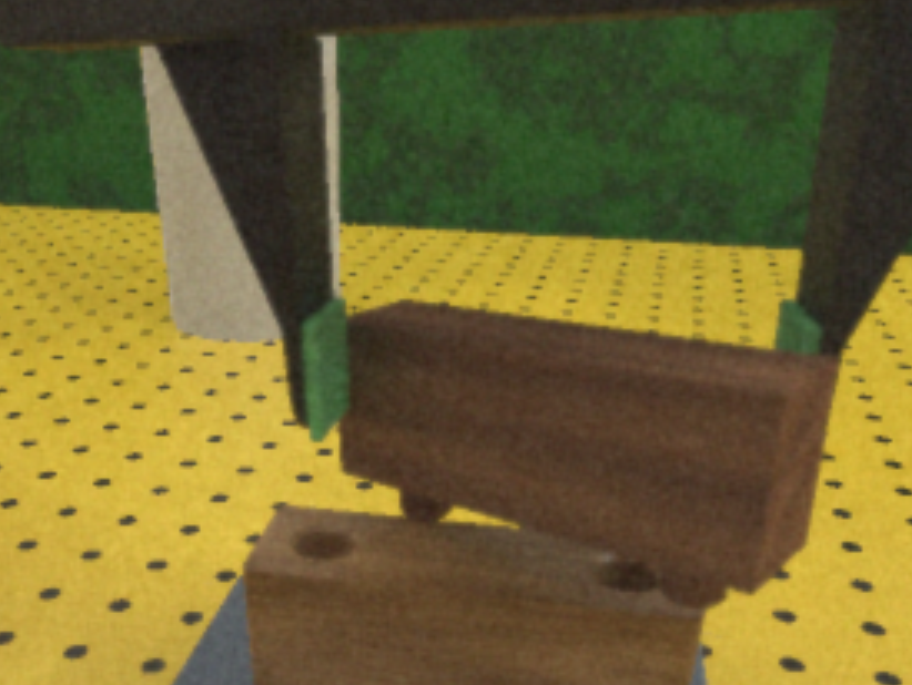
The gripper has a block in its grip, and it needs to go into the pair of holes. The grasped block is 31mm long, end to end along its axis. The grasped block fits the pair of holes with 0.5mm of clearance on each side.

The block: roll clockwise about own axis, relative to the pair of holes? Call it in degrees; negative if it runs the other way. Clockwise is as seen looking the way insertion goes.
30

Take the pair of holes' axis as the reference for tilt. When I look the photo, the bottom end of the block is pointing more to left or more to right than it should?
right

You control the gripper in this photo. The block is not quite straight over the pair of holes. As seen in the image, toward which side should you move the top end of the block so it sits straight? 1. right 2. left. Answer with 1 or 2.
1

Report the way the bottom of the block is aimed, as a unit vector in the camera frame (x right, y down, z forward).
[0.04, 0.90, 0.44]

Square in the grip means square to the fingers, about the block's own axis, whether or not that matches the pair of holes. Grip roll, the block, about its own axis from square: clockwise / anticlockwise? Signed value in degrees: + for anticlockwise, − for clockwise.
-30

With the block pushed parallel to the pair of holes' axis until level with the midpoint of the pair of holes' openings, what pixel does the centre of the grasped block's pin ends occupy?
[544, 563]

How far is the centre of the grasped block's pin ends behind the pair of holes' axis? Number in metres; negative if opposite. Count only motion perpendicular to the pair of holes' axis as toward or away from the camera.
-0.0004

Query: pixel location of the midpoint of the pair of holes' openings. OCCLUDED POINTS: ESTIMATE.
[471, 556]

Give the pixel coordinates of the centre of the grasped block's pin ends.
[546, 549]

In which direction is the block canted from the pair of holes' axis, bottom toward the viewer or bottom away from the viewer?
Toward

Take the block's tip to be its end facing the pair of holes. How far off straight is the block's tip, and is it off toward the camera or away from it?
4°, toward the camera

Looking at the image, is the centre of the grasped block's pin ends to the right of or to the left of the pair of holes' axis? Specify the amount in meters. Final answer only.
0.0107 m right

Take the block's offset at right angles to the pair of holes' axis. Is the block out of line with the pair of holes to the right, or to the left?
right

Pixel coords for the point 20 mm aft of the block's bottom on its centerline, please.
[552, 417]
